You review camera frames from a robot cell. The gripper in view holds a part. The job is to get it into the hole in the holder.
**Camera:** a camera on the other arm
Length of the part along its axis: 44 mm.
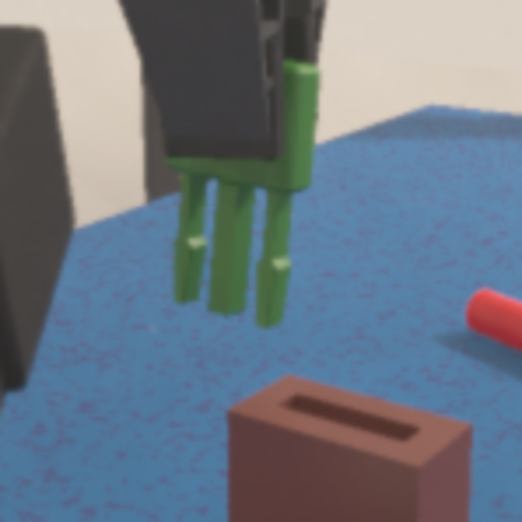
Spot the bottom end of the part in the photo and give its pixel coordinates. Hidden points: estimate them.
[226, 312]

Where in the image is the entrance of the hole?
[348, 416]

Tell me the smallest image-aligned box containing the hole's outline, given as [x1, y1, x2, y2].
[275, 393, 423, 442]

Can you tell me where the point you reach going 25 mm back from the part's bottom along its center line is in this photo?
[237, 170]

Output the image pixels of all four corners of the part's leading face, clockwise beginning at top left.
[171, 301], [190, 297], [283, 323], [265, 329]

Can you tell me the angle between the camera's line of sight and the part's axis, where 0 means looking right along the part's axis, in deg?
74°

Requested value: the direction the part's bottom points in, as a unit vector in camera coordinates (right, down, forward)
[-0.09, 0.98, 0.18]

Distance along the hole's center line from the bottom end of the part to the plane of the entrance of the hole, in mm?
9 mm

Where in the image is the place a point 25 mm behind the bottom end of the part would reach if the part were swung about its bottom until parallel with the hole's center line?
[224, 172]

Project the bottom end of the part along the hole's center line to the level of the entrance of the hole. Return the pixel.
[227, 360]

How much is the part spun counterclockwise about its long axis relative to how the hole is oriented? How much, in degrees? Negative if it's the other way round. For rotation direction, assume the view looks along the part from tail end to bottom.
-1

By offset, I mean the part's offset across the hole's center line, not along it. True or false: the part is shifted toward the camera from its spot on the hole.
False

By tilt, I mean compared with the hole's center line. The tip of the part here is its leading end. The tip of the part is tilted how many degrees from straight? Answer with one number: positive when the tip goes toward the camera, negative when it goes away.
+4°

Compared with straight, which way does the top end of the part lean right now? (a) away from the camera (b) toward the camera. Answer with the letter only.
a

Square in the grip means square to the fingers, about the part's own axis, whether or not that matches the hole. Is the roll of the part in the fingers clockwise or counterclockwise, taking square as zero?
Clockwise

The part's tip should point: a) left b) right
b

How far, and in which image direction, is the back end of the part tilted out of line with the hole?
5° to the right

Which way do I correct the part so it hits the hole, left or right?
right

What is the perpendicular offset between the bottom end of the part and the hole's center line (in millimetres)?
31 mm
